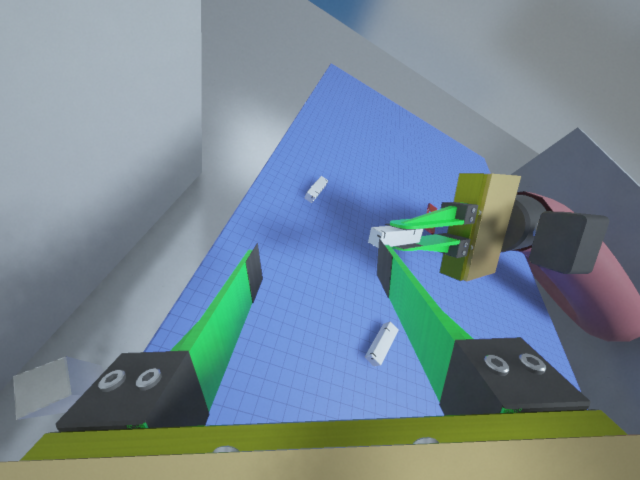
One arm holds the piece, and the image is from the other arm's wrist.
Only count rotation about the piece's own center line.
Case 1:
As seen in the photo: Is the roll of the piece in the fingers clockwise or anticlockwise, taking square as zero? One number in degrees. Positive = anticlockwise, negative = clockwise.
-8
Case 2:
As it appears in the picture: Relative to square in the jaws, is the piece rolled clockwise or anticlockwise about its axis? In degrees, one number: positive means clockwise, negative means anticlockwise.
8
